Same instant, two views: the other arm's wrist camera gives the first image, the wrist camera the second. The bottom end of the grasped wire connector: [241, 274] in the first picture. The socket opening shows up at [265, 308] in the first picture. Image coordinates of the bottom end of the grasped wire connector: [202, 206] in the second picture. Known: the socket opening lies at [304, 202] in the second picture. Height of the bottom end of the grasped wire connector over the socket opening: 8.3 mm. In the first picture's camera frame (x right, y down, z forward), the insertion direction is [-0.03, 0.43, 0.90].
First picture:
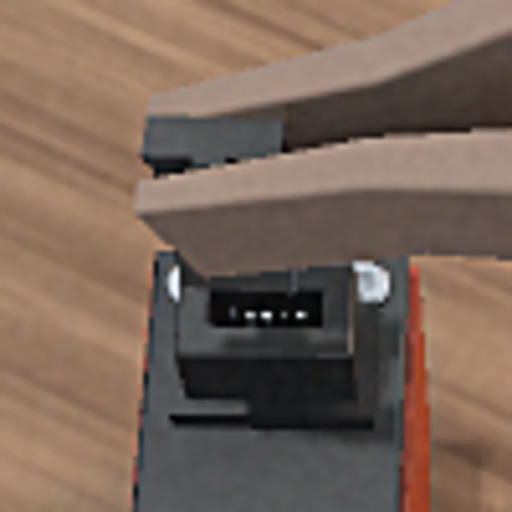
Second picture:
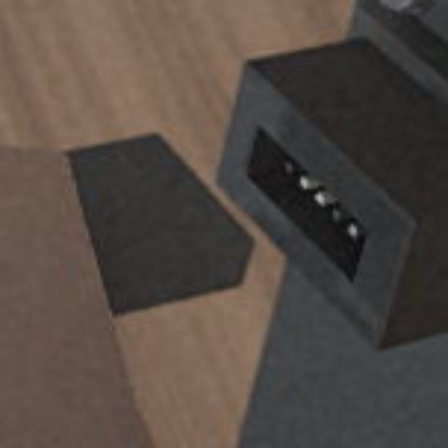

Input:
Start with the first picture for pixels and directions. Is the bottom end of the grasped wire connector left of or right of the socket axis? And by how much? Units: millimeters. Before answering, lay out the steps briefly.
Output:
Leading end at [241, 274], socket at [265, 308]
Gap along the axis ≈ 8.3 mm
Pushed straight in, it lands at [248, 308]
Its miss has a component of 16.8 px left
Scale that way ≈ 8.5 px/mm
Offset = 16.8 / 8.5 = 2.0 mm
So: 2.0 mm left
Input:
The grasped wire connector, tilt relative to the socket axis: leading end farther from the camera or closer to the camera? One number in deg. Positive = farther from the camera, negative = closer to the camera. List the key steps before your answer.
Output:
If it were straight, the grasped wire connector would be seen about 29° from end-on
It's seen about 30° from end-on
Its back end leans 30 - 29 = 1° farther from the camera, so its leading end points closer to the camera
So: -1
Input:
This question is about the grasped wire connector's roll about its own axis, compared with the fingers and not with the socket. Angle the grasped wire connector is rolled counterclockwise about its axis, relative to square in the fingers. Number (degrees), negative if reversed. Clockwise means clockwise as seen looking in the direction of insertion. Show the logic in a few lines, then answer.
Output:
Across its leading end, its midline runs from [185, 271] to [297, 277]
Square in the fingers, that would run from [184, 272] to [297, 276]
So it's rolled about 1° clockwise
So: -1
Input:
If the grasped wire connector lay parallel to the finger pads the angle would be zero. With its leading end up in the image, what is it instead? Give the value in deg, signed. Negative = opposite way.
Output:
-1
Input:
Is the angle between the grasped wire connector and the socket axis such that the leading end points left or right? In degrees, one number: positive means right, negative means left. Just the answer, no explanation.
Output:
0
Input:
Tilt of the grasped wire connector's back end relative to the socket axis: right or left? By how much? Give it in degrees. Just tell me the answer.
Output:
0 deg
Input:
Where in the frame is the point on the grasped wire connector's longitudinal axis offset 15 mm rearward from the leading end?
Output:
[227, 207]
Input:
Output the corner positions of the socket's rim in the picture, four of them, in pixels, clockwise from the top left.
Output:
[209, 288], [324, 290], [322, 328], [206, 326]
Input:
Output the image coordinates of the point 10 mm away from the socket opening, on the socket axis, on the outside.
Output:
[257, 267]
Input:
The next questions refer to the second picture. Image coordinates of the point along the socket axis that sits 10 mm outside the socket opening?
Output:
[199, 227]
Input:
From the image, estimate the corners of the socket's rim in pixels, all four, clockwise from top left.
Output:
[258, 124], [368, 231], [353, 283], [245, 175]
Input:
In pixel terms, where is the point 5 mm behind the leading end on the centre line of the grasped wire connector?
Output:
[148, 218]
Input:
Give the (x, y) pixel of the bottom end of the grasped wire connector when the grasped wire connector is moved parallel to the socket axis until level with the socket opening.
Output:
[288, 186]
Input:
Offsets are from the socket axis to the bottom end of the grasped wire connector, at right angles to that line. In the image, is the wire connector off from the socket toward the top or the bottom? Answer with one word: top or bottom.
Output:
top
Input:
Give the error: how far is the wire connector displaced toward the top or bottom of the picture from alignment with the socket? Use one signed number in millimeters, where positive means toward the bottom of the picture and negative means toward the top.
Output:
-1.4 mm
